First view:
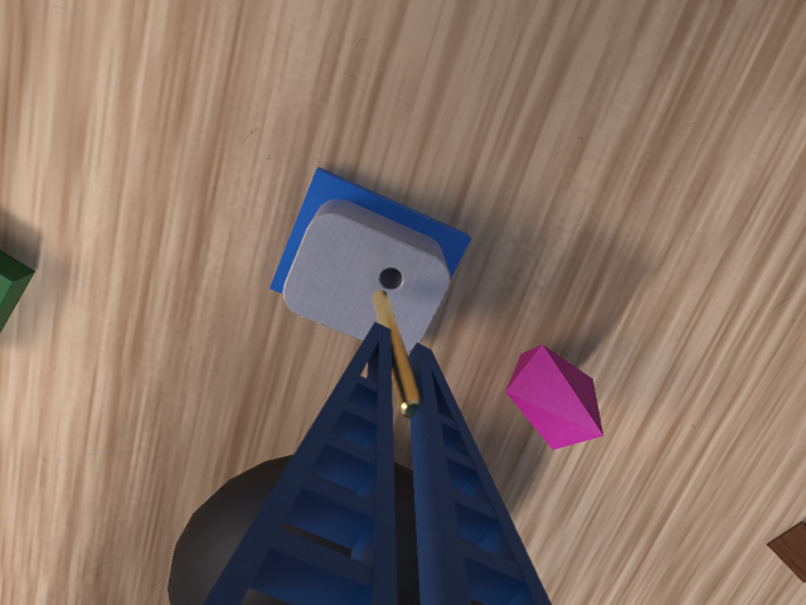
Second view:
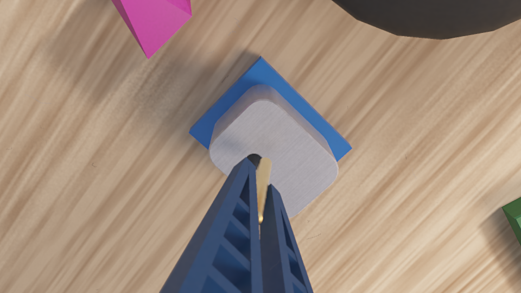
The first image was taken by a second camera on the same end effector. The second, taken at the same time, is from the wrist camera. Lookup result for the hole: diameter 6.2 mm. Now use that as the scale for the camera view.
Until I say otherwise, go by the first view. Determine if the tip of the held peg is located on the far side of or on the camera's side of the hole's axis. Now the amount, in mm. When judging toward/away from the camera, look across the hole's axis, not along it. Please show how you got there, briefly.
The first view: tip at (380, 296), hole at (391, 279)
The second view: tip at (265, 163), hole at (253, 162)
Let g be the gap along the axis, d the offset away from the first view's camera, and s the offset to the right in the first view
s ≈ -2.9 mm
In the first view it looks 4.6 mm out along the axis: 0.31 g + 0.95 d + 0.03 s = 4.6
In the second view it looks 0.5 mm out along the axis: 0.38 g - 0.85 d - 0.36 s = 0.5
Solving: g = 5.6 mm, d = 3.1 mm
Final answer: far side, 3.1 mm

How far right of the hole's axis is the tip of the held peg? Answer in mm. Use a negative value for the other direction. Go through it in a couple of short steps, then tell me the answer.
Tip at (380, 296), hole at (391, 279)
Gap along the axis ≈ 5.6 mm
Pushed straight in, it lands at (380, 289)
Its miss has a component of 10.7 px left
Scale that way ≈ 3.66 px/mm
Offset = 10.7 / 3.66 = 2.9 mm
Final answer: -2.9

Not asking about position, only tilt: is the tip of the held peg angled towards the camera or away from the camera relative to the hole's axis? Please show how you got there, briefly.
If it were straight, the held peg would be seen about 20° from end-on
It's seen about 26° from end-on
Its tail end leans 26 - 20 = 6° away from the camera, so its tip points towards the camera
Final answer: towards
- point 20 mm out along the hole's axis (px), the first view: (391, 305)
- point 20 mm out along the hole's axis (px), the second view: (254, 187)
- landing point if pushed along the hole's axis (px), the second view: (264, 157)

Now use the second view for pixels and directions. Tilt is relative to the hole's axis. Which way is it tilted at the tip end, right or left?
right

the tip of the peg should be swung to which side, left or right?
left

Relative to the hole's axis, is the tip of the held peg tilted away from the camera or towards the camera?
away

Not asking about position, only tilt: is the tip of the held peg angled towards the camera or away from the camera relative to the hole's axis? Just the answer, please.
away
